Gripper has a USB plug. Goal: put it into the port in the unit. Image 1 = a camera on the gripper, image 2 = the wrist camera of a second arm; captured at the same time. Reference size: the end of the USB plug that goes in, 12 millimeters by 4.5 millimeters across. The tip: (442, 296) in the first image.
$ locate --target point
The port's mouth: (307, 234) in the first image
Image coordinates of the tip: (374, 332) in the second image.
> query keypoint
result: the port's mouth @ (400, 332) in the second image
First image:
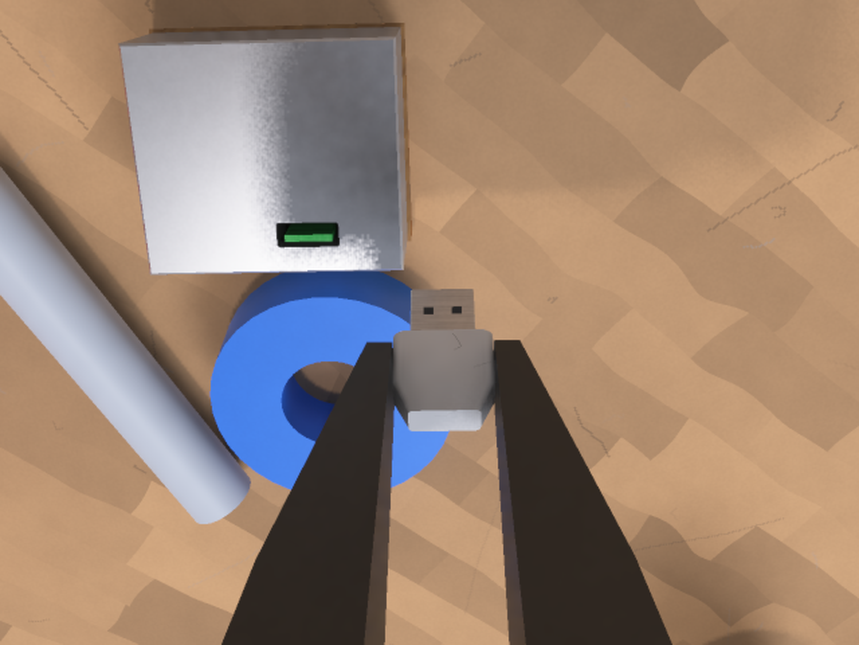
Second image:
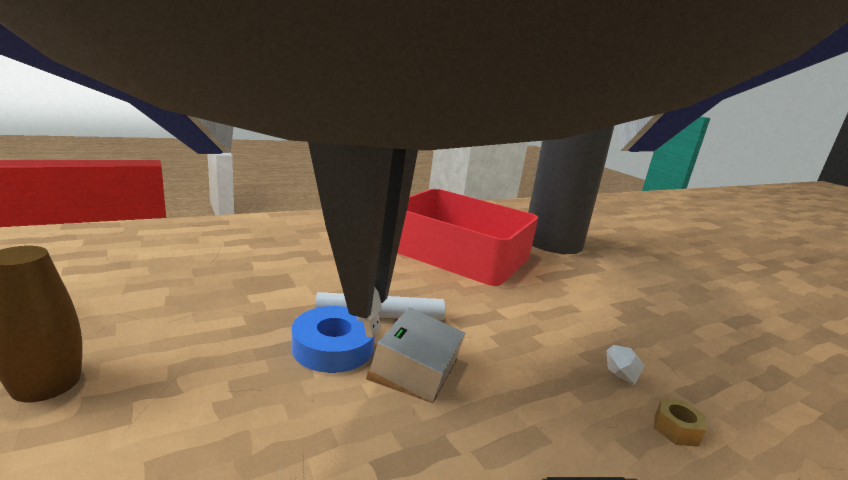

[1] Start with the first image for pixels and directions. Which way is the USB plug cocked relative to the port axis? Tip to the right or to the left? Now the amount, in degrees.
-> Left, 7°
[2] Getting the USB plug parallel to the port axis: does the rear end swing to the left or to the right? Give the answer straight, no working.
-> Left
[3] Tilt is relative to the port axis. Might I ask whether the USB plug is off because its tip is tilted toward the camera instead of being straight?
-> Yes
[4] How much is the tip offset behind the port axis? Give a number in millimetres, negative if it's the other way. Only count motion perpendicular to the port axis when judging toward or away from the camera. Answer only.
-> 2.6
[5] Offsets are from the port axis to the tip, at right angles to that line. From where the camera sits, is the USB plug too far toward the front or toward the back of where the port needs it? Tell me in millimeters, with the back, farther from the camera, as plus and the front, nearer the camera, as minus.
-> +2.6 mm
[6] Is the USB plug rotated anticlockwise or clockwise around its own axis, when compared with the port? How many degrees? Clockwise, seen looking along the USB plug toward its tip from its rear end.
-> 0°
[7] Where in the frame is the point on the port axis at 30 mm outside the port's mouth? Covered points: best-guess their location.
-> (284, 284)
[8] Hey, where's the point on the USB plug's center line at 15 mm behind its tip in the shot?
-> (443, 356)
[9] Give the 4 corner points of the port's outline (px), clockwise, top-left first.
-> (275, 223), (338, 222), (339, 246), (277, 247)
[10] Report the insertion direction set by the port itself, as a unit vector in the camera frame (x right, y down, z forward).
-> [0.02, -0.37, 0.93]
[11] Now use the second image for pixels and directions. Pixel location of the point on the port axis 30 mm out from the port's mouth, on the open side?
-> (412, 295)
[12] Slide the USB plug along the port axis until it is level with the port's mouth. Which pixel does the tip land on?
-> (370, 347)
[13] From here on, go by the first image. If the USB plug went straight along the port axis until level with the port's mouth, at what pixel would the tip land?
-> (442, 276)
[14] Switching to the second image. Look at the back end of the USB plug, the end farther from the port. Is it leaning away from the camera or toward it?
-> Away
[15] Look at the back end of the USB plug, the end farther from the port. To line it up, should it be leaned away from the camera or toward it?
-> Toward it
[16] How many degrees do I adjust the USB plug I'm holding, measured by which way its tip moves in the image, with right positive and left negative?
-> -26°
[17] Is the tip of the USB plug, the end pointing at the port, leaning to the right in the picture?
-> Yes
